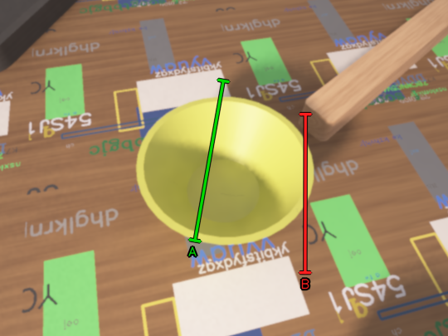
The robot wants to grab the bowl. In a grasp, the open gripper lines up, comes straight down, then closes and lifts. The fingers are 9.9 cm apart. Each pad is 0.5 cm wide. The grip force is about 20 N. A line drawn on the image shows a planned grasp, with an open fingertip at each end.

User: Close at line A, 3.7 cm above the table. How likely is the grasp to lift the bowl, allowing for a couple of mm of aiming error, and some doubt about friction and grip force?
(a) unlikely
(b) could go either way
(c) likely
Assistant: a
